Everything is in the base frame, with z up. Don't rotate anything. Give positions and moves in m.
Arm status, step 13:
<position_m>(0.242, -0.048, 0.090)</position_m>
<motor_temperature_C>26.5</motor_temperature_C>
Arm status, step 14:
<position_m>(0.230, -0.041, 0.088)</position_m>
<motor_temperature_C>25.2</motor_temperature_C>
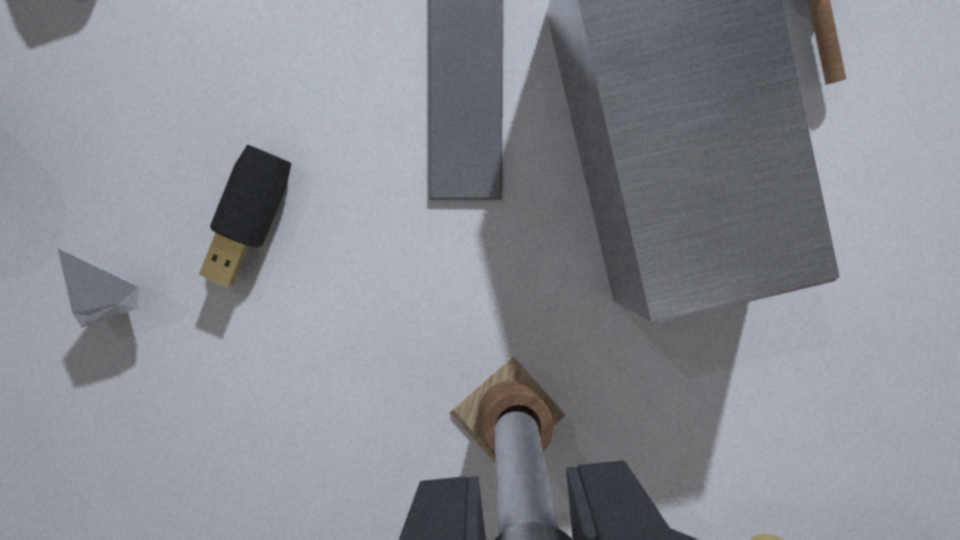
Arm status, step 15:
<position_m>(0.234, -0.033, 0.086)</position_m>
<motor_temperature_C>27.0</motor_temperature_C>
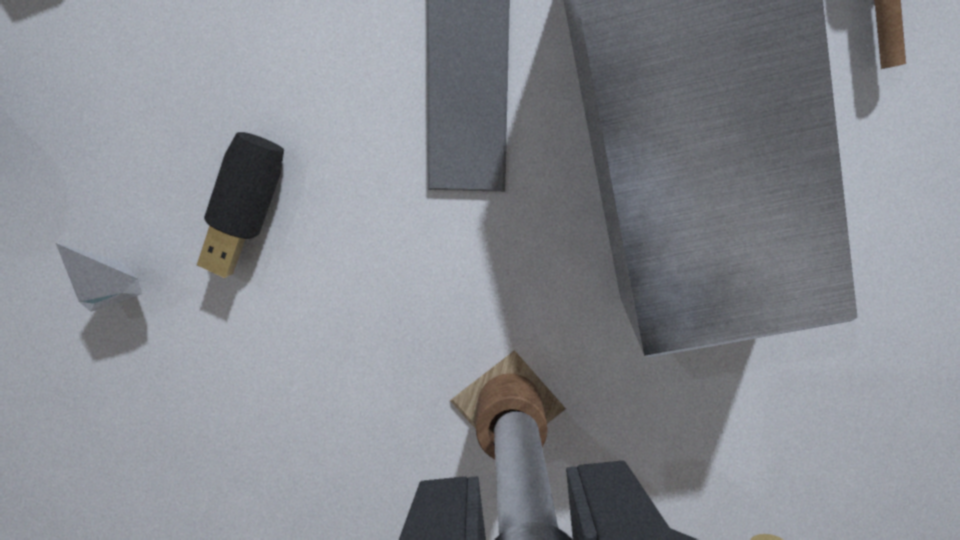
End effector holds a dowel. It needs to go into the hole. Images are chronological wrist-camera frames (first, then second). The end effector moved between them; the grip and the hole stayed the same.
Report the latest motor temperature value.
27.0 C
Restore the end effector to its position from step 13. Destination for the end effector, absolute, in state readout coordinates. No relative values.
(0.242, -0.048, 0.090)
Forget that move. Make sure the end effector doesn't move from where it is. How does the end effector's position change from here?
(0.000, 0.000, 0.000)
